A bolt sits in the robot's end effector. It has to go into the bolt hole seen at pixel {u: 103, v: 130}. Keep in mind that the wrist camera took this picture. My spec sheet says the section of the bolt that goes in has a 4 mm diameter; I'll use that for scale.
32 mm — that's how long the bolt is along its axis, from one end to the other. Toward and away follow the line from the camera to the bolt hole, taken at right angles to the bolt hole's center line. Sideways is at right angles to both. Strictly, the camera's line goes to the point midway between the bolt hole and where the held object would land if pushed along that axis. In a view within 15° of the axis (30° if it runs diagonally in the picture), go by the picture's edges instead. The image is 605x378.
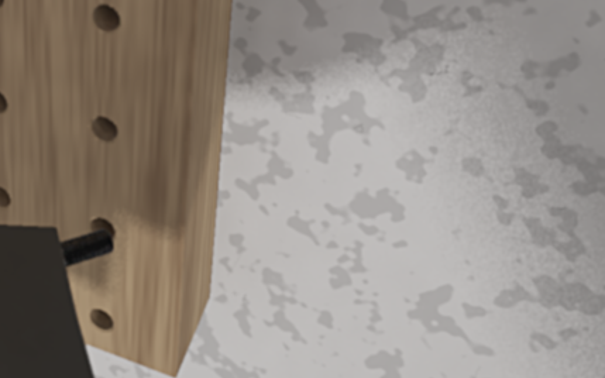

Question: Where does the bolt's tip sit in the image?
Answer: (107, 240)
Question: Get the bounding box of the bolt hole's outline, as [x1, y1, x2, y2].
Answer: [90, 117, 116, 142]
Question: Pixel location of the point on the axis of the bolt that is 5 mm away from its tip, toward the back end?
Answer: (81, 248)
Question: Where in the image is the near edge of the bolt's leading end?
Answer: (111, 233)
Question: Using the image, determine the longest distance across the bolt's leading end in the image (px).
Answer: 26 px
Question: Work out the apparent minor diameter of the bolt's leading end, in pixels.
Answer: 13 px
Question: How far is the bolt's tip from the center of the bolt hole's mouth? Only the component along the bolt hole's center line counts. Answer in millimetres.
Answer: 12.1 mm
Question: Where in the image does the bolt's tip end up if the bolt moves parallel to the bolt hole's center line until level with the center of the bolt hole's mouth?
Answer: (133, 198)
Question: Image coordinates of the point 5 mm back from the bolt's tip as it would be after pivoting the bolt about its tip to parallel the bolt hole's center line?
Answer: (95, 260)
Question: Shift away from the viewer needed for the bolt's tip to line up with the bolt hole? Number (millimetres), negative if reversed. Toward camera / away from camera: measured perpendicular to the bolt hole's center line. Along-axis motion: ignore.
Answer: -8.4
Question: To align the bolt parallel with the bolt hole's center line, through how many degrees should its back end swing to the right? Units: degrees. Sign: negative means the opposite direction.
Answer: 32
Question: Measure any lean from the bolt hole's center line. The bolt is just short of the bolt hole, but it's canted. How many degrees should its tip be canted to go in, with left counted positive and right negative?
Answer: +32°
